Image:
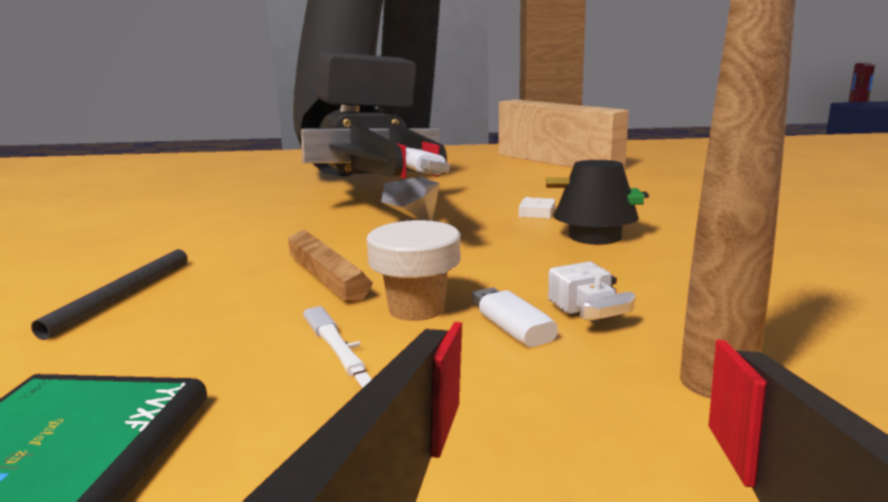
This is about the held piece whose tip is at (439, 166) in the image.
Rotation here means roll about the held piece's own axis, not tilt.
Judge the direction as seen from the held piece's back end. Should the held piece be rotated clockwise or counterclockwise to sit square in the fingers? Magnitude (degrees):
clockwise, 10 deg
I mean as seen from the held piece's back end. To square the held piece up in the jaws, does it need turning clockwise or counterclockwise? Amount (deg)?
clockwise, 10 deg
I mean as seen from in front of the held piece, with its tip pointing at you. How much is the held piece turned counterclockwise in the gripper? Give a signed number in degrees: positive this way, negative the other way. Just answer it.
-10
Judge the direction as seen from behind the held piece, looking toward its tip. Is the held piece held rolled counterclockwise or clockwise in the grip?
counterclockwise
